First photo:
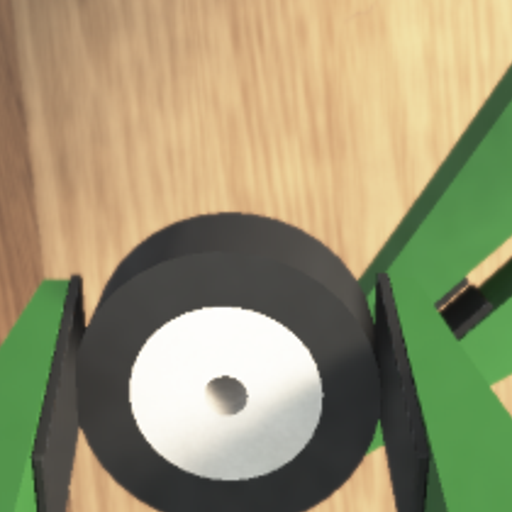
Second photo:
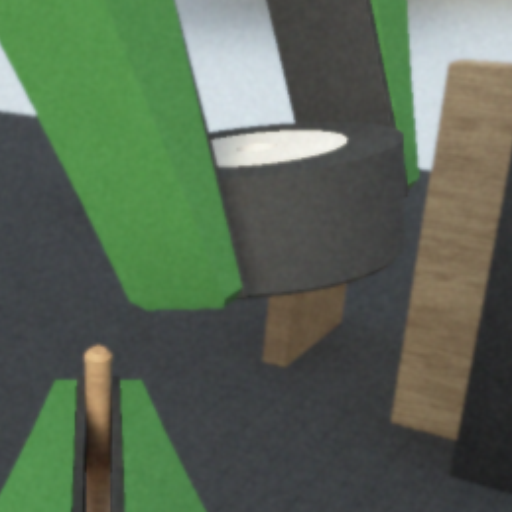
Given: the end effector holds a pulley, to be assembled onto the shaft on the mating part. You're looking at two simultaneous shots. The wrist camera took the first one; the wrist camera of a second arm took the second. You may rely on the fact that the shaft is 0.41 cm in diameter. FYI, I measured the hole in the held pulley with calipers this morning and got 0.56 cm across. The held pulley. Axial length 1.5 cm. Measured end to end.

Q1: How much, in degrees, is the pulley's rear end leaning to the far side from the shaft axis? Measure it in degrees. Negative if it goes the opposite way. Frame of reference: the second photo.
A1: +12
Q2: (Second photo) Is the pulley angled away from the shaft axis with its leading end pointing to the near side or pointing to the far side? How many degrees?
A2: 12° to the near side
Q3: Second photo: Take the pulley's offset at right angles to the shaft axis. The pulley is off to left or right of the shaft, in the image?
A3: Right
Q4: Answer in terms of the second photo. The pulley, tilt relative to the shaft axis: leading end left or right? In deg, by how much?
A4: 8° right
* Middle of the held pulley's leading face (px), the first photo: (233, 343)
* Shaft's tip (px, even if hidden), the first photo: (334, 437)
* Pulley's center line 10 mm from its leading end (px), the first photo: (228, 376)
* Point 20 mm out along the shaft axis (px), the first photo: (347, 478)
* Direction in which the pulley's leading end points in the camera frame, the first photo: [0.08, -0.33, 0.94]
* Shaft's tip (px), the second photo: (98, 350)
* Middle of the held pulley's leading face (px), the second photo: (263, 256)
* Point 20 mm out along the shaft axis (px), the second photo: (98, 231)
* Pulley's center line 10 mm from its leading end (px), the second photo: (259, 186)
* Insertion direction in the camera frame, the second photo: [0.00, 0.83, 0.55]
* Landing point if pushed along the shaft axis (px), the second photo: (253, 353)
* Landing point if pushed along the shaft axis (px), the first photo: (233, 321)
